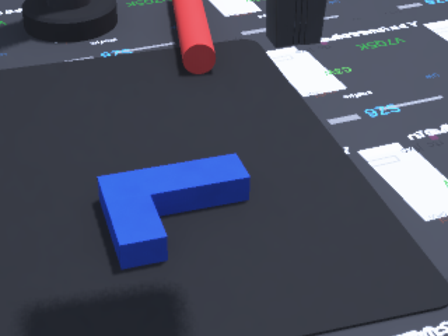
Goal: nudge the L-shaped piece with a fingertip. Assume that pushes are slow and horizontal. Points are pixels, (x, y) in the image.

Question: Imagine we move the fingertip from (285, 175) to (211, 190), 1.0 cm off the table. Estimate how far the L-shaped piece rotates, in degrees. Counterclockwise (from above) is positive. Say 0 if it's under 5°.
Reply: 0
